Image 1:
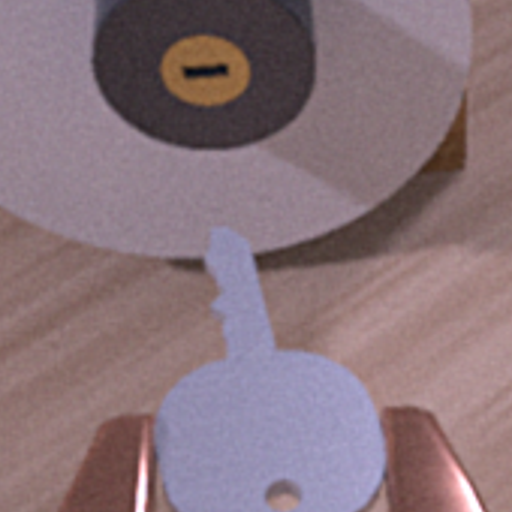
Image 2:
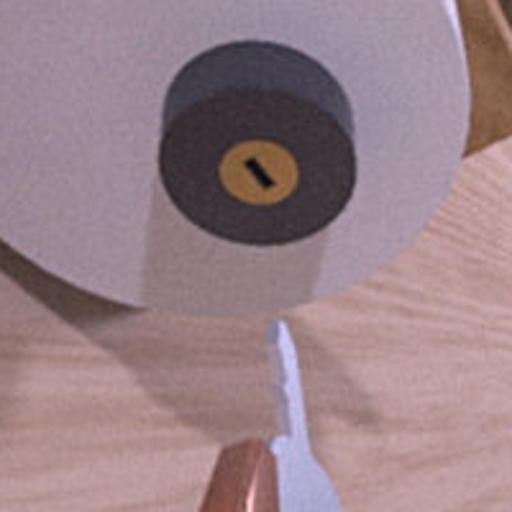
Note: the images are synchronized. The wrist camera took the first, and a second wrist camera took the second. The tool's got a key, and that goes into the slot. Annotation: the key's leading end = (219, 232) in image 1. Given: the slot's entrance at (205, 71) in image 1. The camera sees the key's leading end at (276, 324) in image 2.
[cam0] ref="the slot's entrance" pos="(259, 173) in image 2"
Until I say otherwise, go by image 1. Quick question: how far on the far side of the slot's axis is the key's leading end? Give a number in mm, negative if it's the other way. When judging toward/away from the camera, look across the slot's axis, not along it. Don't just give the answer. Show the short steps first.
Image 1: tip at (219, 232), slot at (205, 71)
Image 2: tip at (276, 324), slot at (259, 173)
Let g be the gap along the axis, d the offset away from image 1's camera, and s the offset to the right in image 1
s ≈ 1.8 mm
In image 1 it looks 19.5 mm out along the axis: 0.65 g + 0.76 d - 0.01 s = 19.5
In image 2 it looks 2.4 mm across the axis (right is positive): -0.9 d + 0.43 s = 2.4
Solving: g = 32.1 mm, d = -1.8 mm
=> -1.8

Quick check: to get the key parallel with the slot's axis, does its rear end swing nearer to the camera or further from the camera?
Further

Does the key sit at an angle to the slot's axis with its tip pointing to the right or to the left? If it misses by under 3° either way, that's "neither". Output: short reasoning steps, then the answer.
Tip at (219, 232)
30 mm back along its center line: (265, 424)
If it were straight, that would be at (220, 433)
The difference has a component of 44.7 px to the right
At about 9.08 px/mm, that's 44.7 / 9.08 = 4.9 mm
Its rear end leans asin(4.9 / 30) = 9° that way, so its tip points to the left
=> Left

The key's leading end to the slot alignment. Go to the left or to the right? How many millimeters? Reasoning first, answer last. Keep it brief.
Tip at (219, 232), slot at (205, 71)
Gap along the axis ≈ 32.3 mm
Pushed straight in, it lands at (218, 61)
Its miss has a component of 13.1 px to the right
Scale that way ≈ 7.21 px/mm
Offset = 13.1 / 7.21 = 1.8 mm
=> 1.8 mm left
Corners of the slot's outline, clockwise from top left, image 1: (180, 66), (227, 62), (230, 76), (183, 79)
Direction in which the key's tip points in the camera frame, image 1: [-0.26, -0.78, 0.57]
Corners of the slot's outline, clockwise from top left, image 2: (241, 162), (253, 155), (277, 184), (264, 190)
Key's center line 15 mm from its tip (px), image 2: (288, 413)
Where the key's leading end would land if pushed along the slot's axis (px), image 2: (274, 178)
